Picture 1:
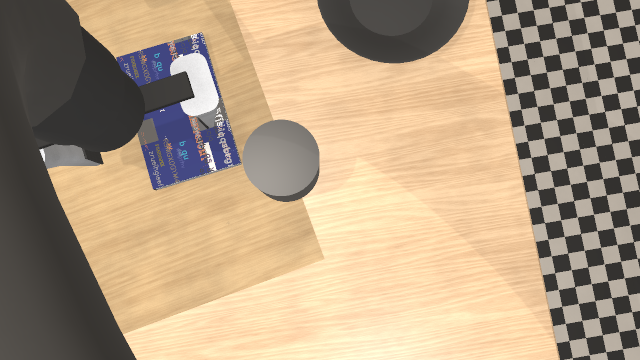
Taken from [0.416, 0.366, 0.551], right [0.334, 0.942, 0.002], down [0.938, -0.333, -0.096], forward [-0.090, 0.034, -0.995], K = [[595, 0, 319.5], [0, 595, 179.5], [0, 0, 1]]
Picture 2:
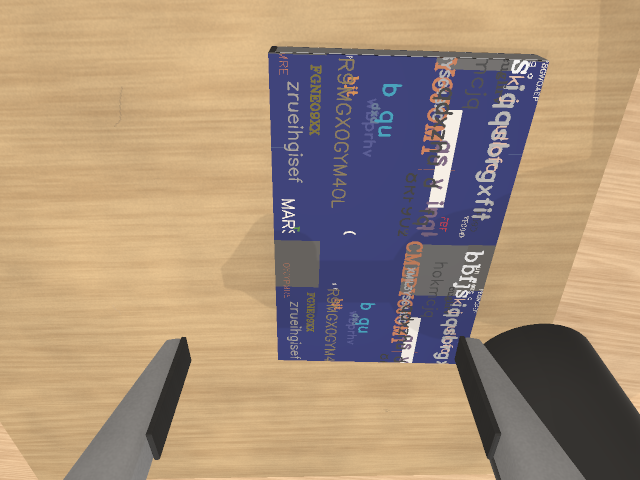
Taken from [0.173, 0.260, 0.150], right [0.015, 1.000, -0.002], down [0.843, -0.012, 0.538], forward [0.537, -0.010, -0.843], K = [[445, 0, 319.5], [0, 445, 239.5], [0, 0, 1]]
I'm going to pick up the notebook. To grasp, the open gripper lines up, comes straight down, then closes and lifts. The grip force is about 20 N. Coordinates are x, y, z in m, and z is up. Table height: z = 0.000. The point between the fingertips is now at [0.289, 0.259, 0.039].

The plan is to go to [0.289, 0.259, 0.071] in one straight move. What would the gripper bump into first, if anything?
Nothing
